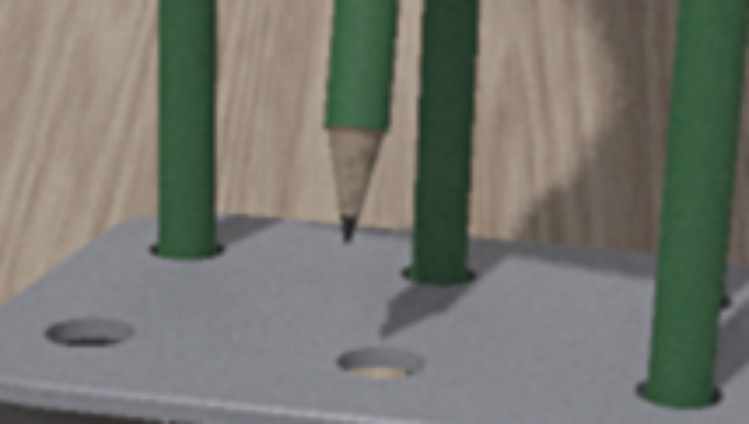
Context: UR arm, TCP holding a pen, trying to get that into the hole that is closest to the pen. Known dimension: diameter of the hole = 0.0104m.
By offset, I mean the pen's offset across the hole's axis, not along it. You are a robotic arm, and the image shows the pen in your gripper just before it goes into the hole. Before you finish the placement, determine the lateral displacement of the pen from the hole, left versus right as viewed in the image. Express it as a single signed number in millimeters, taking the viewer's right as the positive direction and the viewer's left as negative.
-4.3 mm
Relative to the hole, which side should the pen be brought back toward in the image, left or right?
Right
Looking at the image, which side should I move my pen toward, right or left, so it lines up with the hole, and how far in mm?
Right, 4.3 mm
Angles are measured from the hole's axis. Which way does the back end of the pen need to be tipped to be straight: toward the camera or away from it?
The back end needs to be tipped toward the camera.
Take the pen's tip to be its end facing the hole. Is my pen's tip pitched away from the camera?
No.
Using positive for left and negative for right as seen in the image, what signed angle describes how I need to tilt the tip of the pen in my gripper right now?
-2.6°
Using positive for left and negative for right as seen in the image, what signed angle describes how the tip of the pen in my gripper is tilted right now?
2.6°
